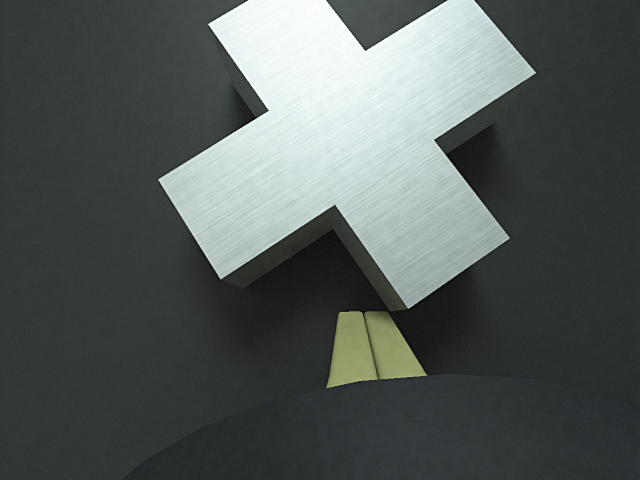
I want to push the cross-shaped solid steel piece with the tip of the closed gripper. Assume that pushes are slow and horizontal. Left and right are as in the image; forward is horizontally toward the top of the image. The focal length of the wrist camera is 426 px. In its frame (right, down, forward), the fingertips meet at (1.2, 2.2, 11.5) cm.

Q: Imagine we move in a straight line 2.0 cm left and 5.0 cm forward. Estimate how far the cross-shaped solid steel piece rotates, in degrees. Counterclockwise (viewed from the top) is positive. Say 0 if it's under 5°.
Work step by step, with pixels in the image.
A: The push goes from (362, 322) to (290, 146).
In the image, it goes mostly up.
The center of mass is at (347, 147). Projected to the push's height, it's at (346, 154).
The push's line passes left of the center of mass.
Pushing up, left of the center of mass, turns it clockwise.
Answer: -23

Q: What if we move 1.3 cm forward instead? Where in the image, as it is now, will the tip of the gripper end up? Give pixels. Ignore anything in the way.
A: (362, 272)
